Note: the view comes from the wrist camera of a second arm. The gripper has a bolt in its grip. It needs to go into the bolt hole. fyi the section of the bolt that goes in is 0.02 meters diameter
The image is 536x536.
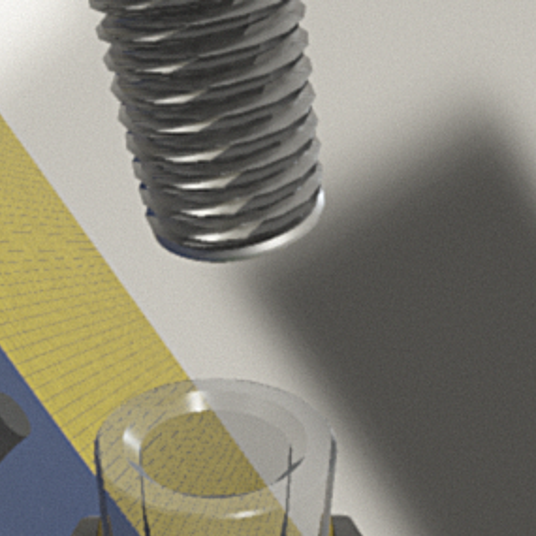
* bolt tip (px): (237, 213)
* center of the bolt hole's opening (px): (215, 438)
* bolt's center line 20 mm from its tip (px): (207, 51)
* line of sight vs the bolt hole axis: 55.6 degrees
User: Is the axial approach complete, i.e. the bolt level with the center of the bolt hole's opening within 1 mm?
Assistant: no
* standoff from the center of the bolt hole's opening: 31.5 mm
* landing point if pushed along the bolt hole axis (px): (232, 445)
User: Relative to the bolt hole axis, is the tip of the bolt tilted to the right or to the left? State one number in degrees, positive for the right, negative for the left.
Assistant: 10.5
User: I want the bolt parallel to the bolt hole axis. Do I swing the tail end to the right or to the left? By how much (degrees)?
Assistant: right, 10.5 degrees
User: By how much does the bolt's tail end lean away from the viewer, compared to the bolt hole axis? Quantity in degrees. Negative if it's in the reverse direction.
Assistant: -14.3
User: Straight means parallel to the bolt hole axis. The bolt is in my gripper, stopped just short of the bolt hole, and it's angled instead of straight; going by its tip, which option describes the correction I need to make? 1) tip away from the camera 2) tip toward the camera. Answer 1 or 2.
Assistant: 2
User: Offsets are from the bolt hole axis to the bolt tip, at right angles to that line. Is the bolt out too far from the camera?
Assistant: No
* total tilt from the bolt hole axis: 17.7 degrees
